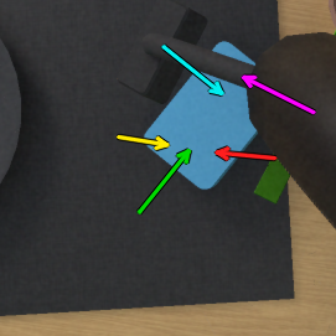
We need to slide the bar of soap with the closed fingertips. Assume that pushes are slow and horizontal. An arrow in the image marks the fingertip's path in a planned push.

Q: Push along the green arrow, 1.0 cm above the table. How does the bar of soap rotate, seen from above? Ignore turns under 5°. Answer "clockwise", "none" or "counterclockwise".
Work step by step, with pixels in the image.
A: The push goes from (139, 212) to (188, 151).
In the image, it goes mostly up.
The center of mass is at (216, 115).
The push's line passes through the center of mass.
Pushing up, through the center of mass, slides it with almost no turn.
Answer: none
